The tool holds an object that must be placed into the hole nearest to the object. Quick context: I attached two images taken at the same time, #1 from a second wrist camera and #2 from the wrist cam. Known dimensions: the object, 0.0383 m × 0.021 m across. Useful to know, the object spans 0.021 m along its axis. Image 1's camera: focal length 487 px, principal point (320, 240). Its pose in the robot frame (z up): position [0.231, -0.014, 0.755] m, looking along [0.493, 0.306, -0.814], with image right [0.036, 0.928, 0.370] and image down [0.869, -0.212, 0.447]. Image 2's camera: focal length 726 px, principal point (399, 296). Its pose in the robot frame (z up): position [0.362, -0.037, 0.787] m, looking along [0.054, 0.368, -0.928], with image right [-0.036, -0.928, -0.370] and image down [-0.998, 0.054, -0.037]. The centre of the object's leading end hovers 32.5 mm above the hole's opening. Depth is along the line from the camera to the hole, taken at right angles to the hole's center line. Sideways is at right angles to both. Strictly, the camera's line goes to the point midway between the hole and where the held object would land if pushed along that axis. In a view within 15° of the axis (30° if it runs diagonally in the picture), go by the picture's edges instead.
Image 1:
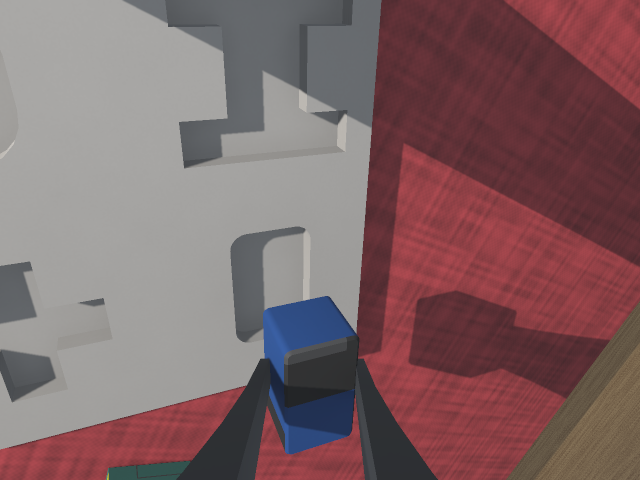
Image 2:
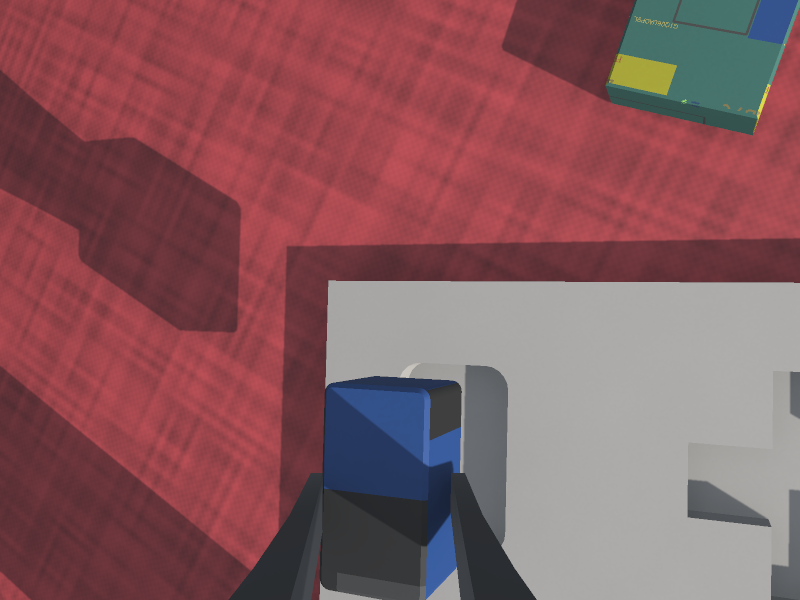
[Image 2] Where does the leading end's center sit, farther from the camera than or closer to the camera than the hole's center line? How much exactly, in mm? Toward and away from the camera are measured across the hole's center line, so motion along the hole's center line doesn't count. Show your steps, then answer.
Image 2: leading end at (412, 470), hole at (450, 456)
Image 1: leading end at (296, 351), hole at (272, 287)
Let g be the gap along the axis, d the offset away from image 2's camera, and s the offset downward in image 2
s ≈ -1.2 mm
In image 2 it looks 8.3 mm out along the axis: 0.35 g + 0.94 d + 0.01 s = 8.3
In image 1 it looks 20.9 mm out along the axis: 0.6 g - 0.12 d - 0.79 s = 20.9
Solving: g = 32.6 mm, d = -3.3 mm
Answer: closer, 3.3 mm
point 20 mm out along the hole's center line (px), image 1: (290, 319)
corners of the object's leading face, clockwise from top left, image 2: (371, 379), (459, 384), (455, 567), (367, 553)
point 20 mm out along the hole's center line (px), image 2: (422, 471)
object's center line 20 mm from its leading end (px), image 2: (373, 491)
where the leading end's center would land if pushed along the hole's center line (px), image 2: (458, 446)
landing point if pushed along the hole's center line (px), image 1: (267, 294)
